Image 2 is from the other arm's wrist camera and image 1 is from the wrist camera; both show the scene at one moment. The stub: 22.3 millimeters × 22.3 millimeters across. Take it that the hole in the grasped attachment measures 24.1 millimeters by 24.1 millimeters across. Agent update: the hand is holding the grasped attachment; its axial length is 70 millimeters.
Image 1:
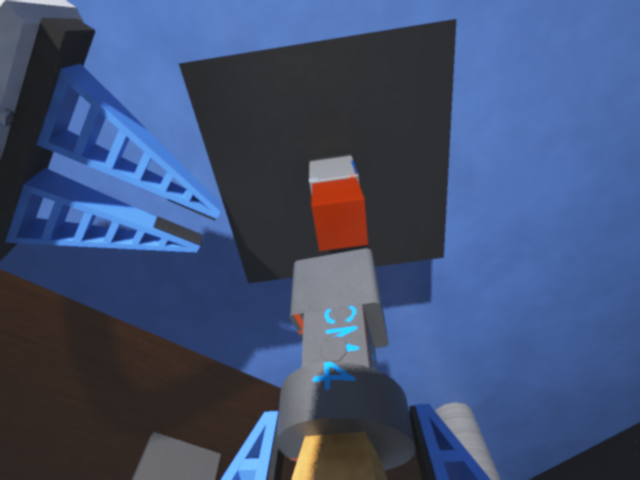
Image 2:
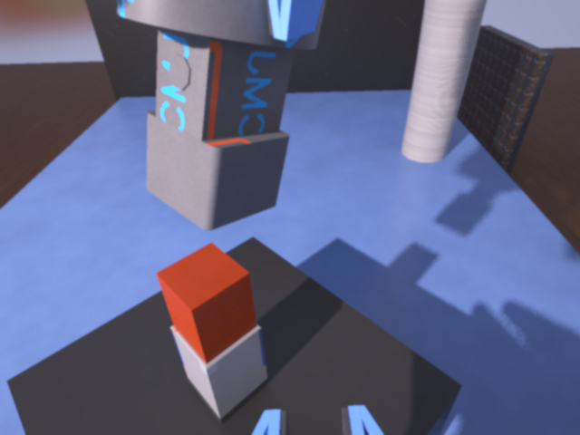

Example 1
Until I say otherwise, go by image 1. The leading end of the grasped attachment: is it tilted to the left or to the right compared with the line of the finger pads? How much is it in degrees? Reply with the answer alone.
0°
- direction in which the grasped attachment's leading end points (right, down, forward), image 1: [-0.01, -0.70, 0.71]
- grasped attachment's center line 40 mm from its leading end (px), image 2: (229, 51)
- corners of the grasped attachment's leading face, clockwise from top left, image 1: (292, 260), (370, 246), (380, 294), (313, 304)
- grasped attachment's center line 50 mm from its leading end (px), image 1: (347, 427)
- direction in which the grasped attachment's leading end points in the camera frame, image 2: [-0.19, 0.86, 0.47]
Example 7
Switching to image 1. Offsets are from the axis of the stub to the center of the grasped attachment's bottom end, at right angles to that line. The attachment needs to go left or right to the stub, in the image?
Right
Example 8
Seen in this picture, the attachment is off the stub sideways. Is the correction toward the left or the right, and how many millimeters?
Toward the right, 3.5 mm
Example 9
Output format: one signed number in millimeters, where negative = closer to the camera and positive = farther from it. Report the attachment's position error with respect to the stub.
7.1
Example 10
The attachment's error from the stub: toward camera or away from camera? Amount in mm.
Away from camera, 7.1 mm.
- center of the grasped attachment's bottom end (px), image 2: (213, 197)
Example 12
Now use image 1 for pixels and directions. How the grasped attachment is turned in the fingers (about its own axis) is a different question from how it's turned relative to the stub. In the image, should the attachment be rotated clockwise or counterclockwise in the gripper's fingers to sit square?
clockwise
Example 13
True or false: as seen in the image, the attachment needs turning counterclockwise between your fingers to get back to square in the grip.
False
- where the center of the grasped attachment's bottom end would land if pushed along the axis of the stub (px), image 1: (334, 241)
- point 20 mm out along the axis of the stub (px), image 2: (191, 225)
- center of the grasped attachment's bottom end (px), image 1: (339, 278)
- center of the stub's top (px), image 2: (202, 273)
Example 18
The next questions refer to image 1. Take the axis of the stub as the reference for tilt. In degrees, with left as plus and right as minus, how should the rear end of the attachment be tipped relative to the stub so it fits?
-3°
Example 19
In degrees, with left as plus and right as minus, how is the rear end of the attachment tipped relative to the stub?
+3°
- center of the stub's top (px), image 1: (340, 226)
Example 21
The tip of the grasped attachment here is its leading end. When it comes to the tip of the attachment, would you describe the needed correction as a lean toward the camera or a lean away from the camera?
Away
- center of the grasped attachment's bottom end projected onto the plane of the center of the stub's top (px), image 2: (226, 267)
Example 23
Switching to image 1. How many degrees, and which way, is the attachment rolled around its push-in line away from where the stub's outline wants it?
7° counterclockwise.
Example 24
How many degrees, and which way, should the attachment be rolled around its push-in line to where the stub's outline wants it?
7° clockwise.
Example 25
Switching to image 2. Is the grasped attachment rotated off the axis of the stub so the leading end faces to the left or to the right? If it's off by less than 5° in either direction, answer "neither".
left
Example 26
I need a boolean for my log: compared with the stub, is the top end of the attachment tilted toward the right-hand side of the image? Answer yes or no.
yes
